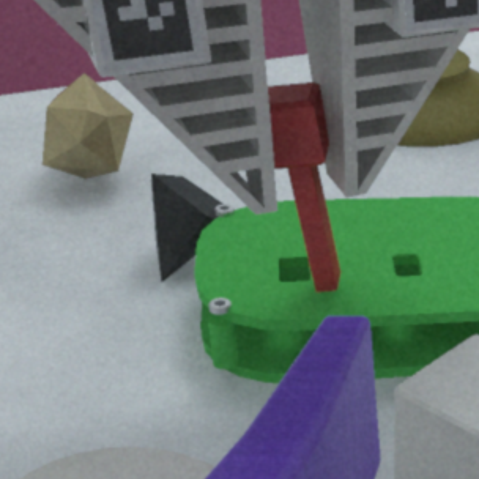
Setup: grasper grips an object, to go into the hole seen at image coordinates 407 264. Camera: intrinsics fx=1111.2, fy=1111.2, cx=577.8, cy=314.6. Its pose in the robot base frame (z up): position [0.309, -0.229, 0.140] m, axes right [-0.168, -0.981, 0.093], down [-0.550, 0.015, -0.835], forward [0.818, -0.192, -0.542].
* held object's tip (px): (328, 282)
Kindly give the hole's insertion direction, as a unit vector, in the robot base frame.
[0.00, 0.00, -1.00]
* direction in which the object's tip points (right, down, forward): [0.07, 0.83, 0.55]
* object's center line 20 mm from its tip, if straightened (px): (325, 195)
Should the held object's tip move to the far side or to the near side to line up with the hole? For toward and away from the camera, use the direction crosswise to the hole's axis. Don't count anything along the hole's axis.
far side
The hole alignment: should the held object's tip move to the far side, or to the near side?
far side
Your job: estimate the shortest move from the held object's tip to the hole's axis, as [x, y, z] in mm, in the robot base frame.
[9.8, -16.3, 0.0]
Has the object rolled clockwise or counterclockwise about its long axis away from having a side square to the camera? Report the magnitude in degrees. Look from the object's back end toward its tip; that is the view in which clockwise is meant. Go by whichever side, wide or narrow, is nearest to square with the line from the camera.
12.0° clockwise
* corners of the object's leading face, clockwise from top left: (319, 273), (341, 271), (337, 291), (315, 293)
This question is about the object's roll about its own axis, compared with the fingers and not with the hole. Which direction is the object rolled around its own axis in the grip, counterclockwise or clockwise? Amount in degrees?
23.2° clockwise
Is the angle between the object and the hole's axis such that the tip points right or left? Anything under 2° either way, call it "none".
right
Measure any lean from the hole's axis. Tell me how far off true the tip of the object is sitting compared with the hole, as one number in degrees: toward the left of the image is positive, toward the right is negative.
-9.1°
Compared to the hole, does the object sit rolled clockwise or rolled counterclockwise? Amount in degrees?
8.6° clockwise
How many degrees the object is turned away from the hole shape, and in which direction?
8.6° clockwise
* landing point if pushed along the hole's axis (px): (328, 289)
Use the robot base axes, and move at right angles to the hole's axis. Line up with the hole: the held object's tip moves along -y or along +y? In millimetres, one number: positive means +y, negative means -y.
-16
